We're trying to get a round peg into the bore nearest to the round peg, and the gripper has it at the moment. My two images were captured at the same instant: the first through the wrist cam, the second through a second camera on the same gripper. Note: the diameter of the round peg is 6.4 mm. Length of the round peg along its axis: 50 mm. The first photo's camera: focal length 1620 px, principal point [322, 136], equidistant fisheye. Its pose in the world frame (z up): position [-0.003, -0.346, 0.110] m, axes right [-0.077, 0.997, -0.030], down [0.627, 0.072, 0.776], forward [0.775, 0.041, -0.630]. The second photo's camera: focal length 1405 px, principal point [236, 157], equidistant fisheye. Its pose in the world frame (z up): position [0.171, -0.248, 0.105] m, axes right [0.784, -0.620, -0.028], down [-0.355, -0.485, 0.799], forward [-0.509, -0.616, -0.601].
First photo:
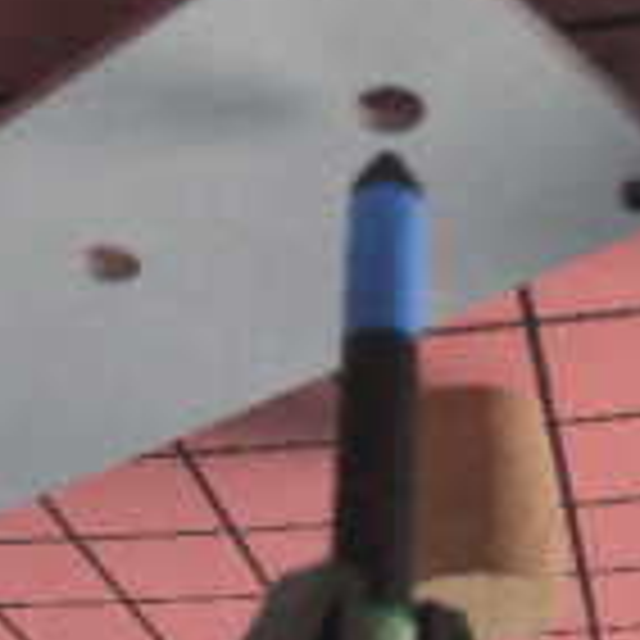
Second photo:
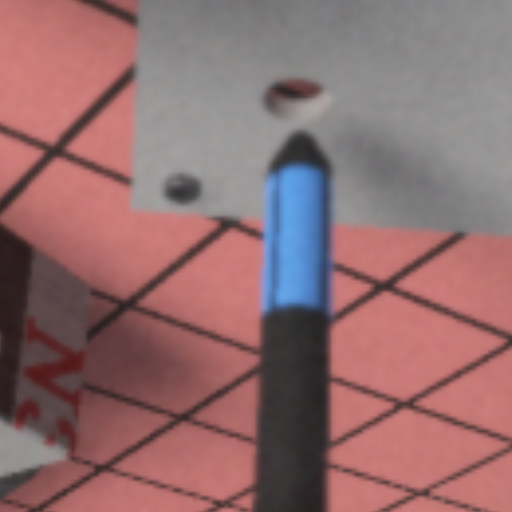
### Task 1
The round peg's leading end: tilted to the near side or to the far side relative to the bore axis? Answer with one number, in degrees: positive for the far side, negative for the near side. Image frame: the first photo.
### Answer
3
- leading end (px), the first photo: [387, 158]
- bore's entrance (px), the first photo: [388, 110]
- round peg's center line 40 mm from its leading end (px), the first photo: [371, 574]
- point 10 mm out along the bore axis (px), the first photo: [388, 200]
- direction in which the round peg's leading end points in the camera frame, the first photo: [0.05, -0.75, 0.66]
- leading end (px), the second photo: [301, 137]
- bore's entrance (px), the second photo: [295, 100]
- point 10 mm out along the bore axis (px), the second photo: [295, 181]
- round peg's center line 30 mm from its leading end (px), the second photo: [293, 423]
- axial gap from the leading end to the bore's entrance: 5.0 mm
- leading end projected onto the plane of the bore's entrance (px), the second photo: [301, 97]
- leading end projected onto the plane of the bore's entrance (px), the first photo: [387, 115]
